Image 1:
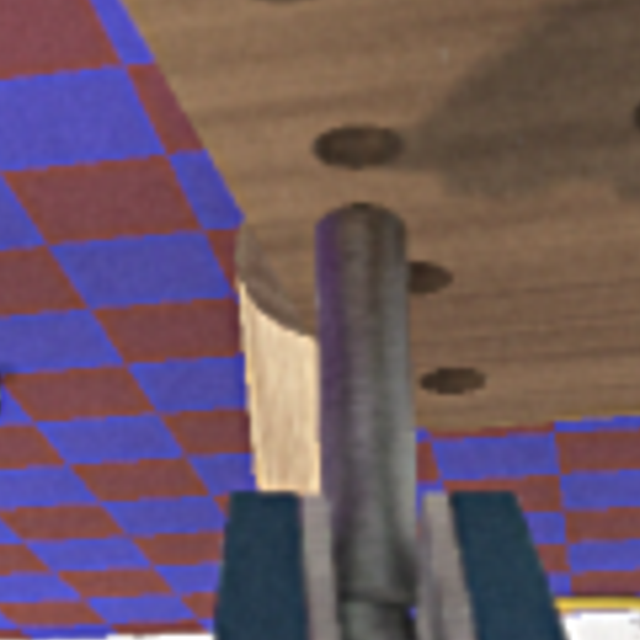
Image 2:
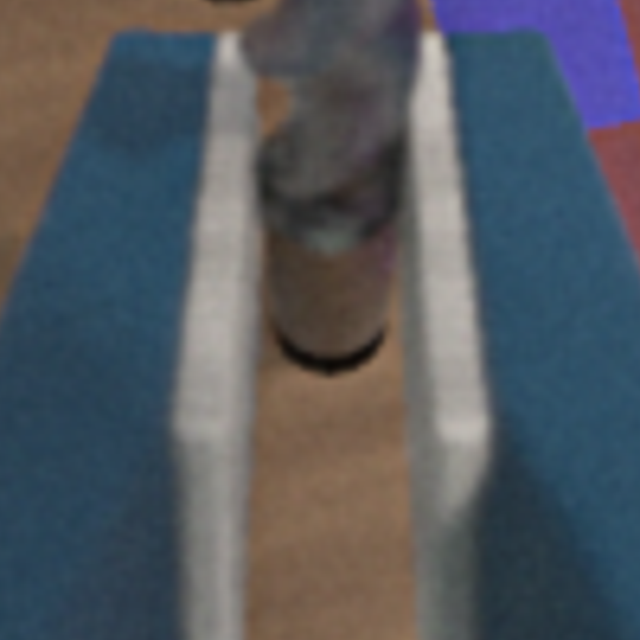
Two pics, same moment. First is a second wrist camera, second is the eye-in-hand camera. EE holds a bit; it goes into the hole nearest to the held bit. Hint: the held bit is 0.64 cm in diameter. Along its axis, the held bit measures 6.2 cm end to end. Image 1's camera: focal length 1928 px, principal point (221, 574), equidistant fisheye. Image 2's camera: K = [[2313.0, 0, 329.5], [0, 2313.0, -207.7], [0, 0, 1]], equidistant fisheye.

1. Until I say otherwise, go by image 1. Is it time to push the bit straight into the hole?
Yes. It's lined up and straight, so slide it straight in.
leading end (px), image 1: (360, 220)
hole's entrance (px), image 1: (358, 147)
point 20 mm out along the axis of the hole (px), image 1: (365, 411)
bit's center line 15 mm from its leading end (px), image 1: (366, 422)
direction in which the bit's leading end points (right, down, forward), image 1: [0.00, -0.96, 0.29]
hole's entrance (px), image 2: (329, 318)
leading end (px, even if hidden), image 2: (330, 299)
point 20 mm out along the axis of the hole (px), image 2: (330, 241)
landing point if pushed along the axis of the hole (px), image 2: (330, 319)
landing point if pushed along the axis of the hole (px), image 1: (358, 147)
